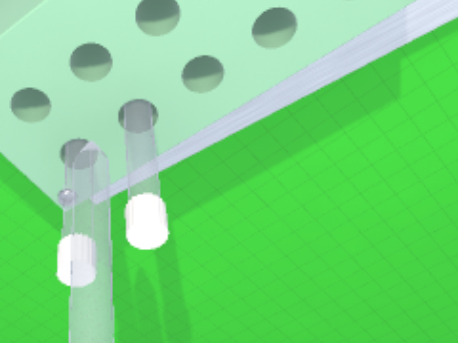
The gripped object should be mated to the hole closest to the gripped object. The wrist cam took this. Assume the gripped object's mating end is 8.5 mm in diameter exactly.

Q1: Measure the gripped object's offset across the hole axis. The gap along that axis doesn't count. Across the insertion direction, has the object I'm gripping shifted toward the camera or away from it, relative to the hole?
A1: It has shifted away from the camera.
